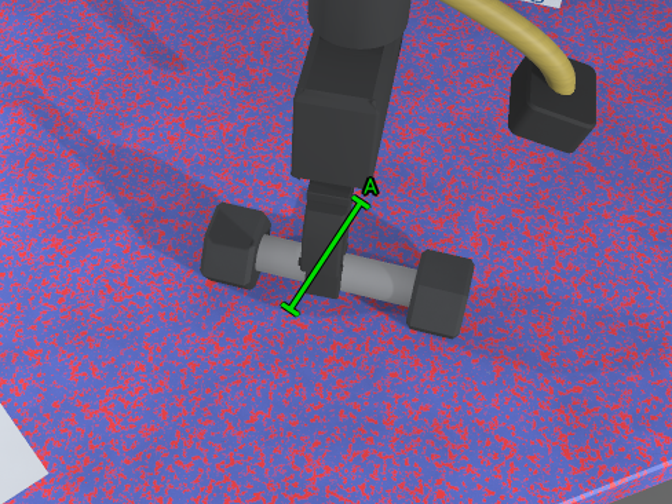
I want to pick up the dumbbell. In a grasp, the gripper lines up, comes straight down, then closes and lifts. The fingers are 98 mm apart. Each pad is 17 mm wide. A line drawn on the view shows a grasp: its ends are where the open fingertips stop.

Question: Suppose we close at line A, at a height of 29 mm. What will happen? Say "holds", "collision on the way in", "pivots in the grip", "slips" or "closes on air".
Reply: slips
